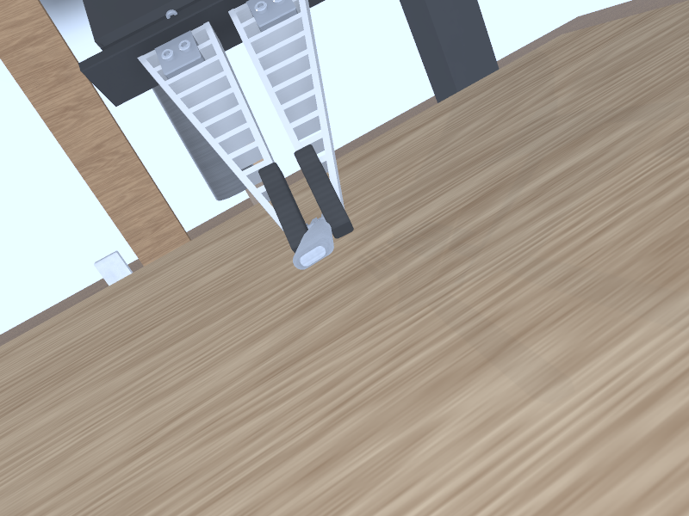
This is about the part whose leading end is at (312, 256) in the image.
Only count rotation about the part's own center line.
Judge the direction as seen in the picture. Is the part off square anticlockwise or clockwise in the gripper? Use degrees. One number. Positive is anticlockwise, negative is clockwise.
+6
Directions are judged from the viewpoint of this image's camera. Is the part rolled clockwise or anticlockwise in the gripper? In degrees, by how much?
anticlockwise, 6 deg
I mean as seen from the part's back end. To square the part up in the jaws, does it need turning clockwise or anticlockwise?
anticlockwise
